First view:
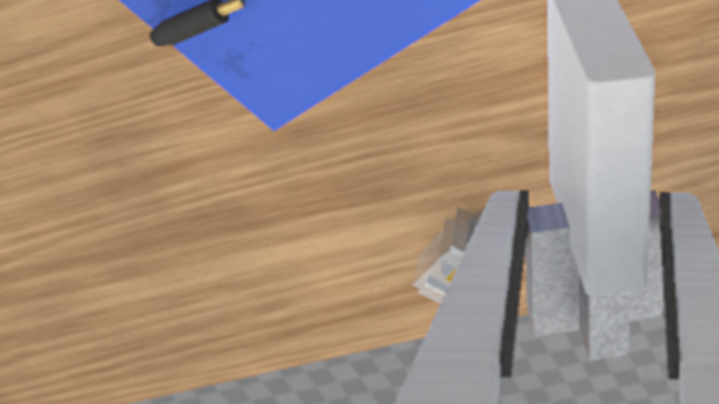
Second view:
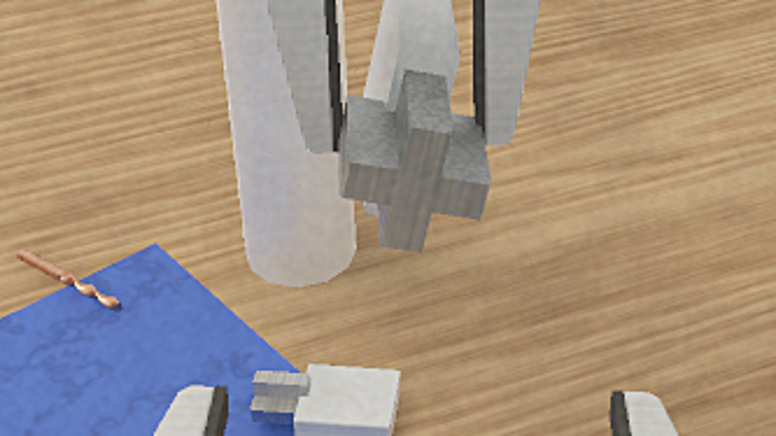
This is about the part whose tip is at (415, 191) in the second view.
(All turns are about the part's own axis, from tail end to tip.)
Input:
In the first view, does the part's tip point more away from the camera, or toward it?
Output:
away
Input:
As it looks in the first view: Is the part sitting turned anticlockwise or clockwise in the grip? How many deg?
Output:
anticlockwise, 14°
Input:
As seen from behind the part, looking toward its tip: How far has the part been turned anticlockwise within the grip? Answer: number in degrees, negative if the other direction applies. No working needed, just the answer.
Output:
+14
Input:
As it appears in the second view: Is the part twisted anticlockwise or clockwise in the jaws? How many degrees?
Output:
clockwise, 14°
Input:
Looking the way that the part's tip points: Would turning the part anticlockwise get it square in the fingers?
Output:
no
